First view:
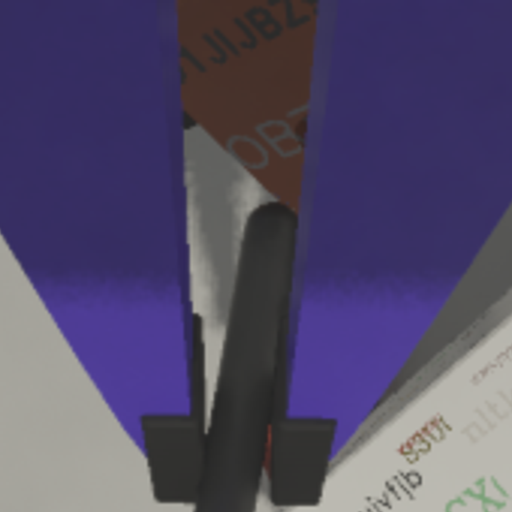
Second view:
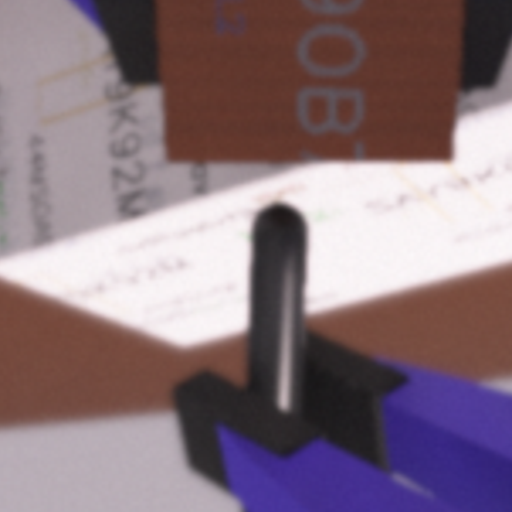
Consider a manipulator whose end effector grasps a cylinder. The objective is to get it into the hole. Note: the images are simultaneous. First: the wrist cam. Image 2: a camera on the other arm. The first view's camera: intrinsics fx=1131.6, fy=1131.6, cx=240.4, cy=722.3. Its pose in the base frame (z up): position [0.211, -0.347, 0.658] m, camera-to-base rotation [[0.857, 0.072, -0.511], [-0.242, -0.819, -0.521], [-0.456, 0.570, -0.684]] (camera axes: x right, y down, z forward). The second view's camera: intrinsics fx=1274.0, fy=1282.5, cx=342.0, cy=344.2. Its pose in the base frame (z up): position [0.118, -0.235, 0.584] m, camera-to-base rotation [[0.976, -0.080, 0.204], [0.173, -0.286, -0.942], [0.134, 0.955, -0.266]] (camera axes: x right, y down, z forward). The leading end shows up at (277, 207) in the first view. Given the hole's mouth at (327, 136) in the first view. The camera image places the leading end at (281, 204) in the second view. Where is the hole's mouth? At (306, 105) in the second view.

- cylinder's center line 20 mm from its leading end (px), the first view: (249, 368)
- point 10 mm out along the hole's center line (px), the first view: (312, 210)
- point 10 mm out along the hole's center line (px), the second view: (306, 190)
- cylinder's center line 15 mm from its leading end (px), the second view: (276, 320)
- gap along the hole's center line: 10.6 mm
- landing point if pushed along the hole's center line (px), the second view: (280, 111)
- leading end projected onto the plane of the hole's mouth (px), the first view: (293, 128)
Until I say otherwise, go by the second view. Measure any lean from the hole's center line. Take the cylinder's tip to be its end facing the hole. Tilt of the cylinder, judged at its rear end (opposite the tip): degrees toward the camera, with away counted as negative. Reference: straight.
-5.0°
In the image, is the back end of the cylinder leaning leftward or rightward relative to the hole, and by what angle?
Leftward, 2.7°
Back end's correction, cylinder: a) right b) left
a
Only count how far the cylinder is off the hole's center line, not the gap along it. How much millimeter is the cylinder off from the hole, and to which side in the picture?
2.9 mm to the left
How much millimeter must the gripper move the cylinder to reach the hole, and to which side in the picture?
2.9 mm to the right
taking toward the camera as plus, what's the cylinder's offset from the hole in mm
+2.9 mm
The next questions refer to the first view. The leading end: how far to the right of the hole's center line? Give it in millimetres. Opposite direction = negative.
-4.1
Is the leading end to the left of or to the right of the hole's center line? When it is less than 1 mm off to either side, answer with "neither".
left
